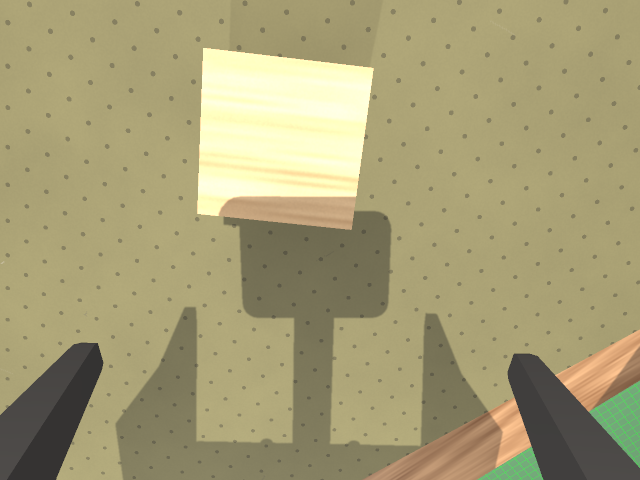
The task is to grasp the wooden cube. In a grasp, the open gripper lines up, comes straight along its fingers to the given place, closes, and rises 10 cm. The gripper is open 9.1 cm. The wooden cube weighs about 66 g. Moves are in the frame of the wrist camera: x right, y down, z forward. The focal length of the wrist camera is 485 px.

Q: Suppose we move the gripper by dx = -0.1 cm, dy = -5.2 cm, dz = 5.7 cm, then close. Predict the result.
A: It's held firmly, and lifts cleanly.

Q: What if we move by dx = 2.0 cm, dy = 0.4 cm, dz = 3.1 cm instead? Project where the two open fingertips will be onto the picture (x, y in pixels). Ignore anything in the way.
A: (220, 343) and (538, 351)

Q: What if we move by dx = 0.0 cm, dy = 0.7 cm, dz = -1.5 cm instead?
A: (65, 410) and (540, 421)

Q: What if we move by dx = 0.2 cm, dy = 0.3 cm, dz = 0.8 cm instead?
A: (125, 357) and (507, 366)

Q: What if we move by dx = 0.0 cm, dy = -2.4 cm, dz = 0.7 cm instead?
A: (113, 245) and (499, 256)
